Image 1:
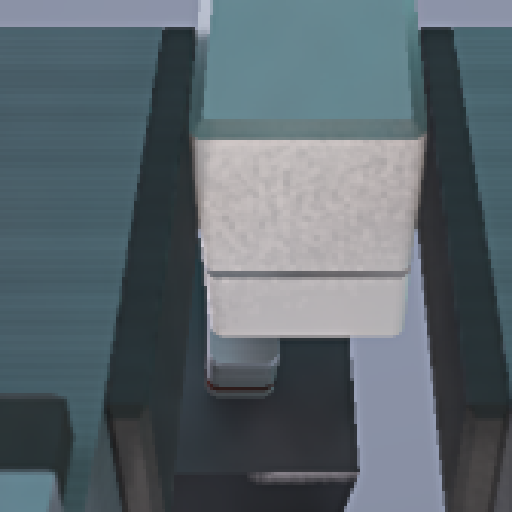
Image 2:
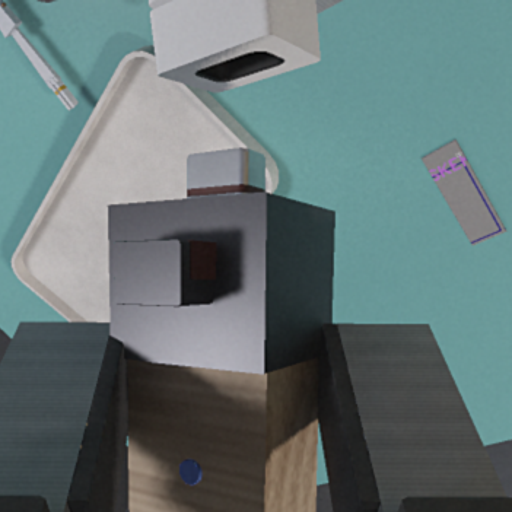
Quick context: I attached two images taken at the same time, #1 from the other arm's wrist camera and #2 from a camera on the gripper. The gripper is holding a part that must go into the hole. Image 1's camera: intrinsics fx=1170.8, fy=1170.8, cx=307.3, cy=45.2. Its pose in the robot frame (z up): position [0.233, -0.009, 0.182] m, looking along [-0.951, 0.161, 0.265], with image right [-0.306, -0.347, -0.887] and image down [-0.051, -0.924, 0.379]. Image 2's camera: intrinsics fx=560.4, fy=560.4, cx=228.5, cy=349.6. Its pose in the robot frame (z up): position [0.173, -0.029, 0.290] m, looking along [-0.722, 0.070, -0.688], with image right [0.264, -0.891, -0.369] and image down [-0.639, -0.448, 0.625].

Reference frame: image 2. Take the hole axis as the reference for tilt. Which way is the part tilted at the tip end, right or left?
Right
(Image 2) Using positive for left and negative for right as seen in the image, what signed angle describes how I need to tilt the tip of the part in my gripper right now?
7°
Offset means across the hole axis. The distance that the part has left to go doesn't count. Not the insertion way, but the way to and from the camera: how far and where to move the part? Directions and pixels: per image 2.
5 mm farther from the camera
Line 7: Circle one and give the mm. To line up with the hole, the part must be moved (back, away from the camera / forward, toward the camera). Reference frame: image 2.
Back, away from the camera, 5 mm
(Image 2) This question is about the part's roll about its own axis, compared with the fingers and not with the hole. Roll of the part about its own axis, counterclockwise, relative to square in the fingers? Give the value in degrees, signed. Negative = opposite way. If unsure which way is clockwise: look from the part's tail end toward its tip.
32
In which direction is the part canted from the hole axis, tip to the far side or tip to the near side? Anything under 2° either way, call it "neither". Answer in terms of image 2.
Far side
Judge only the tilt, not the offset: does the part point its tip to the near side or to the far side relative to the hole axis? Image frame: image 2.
Far side
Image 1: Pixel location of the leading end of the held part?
(244, 313)
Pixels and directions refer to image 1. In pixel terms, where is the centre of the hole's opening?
(307, 236)
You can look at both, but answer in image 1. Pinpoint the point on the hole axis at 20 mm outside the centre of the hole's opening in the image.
(307, 361)
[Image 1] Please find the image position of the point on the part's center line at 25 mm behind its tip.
(230, 424)
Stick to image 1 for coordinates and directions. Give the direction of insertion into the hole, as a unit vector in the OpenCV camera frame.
[0.00, -0.70, -0.72]
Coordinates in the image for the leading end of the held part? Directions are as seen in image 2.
(226, 155)
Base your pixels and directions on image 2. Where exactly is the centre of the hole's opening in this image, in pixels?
(239, 67)
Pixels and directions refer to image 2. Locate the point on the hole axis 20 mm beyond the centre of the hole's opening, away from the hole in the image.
(254, 217)
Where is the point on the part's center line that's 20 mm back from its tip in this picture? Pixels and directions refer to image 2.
(225, 307)
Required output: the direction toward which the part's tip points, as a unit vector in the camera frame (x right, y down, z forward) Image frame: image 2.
[0.01, -0.99, -0.13]
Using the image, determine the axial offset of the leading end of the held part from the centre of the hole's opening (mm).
12
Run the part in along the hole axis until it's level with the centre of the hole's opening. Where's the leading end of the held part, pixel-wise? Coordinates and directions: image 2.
(215, 59)
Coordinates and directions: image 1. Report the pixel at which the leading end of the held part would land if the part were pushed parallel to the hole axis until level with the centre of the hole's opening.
(238, 235)
